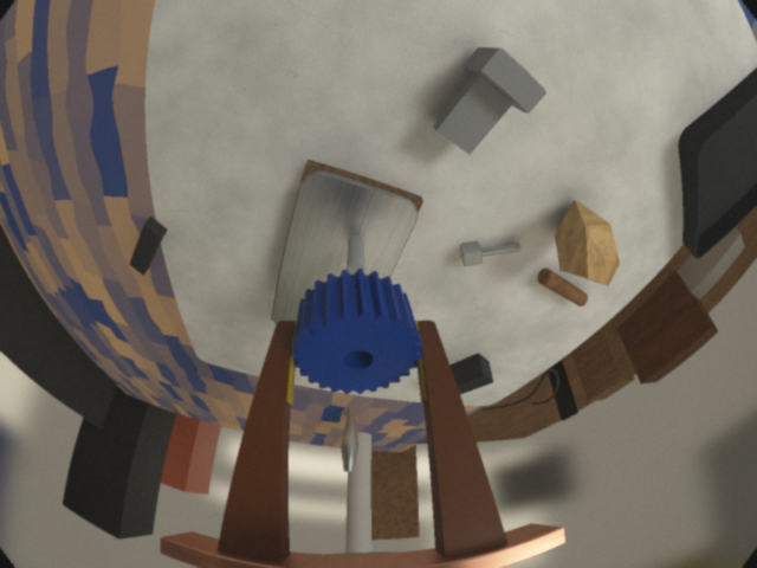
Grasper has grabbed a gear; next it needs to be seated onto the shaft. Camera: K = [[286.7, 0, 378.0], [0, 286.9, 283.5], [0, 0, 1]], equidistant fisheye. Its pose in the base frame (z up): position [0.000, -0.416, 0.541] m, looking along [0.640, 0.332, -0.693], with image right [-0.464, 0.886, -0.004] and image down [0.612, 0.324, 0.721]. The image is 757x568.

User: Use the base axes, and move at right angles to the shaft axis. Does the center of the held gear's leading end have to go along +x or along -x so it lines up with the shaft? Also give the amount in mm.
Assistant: 0.3 mm +x

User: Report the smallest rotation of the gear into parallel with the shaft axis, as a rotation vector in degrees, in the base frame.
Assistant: [3, 0, 1]

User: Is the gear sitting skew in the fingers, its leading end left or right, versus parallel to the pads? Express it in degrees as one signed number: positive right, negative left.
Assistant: -3

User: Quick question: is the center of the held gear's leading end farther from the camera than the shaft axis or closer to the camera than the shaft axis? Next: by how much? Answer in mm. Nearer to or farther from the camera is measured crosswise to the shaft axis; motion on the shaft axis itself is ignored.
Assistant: 0.5 mm closer

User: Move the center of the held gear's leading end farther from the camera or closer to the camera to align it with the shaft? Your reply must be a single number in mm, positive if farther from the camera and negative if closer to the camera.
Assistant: 0.5

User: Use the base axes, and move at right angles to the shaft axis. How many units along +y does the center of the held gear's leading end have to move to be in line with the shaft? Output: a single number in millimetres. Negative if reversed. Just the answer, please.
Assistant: 0.7

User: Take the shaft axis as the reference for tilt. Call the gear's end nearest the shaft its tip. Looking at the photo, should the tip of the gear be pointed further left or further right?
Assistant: It should be pointed further right.

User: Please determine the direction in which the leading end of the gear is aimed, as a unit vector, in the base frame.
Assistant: [0.19, -0.04, -0.98]
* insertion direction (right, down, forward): [-0.06, -0.59, 0.81]
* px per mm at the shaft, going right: 2.3
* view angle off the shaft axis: 33 degrees
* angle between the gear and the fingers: 15 degrees
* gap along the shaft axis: 28.8 mm
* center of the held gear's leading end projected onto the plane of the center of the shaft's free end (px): [354, 270]
